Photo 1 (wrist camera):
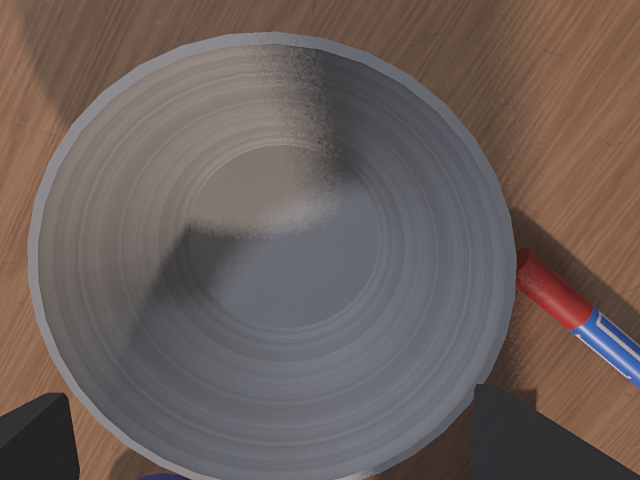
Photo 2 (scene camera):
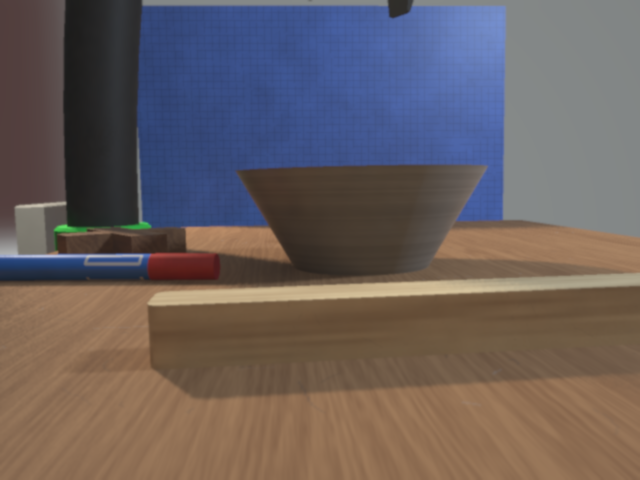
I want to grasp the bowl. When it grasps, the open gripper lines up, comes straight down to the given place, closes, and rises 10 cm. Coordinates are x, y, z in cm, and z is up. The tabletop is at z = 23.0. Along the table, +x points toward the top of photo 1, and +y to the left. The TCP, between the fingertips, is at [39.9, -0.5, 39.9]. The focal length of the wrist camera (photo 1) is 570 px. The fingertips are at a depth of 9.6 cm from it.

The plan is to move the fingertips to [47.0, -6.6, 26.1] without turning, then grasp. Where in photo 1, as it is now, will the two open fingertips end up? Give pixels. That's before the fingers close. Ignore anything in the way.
[374, 41] and [558, 36]

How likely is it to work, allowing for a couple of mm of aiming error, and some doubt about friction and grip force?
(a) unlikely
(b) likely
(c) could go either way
a

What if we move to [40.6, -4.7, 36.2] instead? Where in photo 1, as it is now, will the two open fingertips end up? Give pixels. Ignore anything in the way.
[319, 312] and [615, 306]

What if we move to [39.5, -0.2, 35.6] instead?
[138, 344] and [413, 338]

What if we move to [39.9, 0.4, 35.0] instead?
[116, 318] and [383, 312]

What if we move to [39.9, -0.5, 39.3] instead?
[87, 416] and [464, 408]
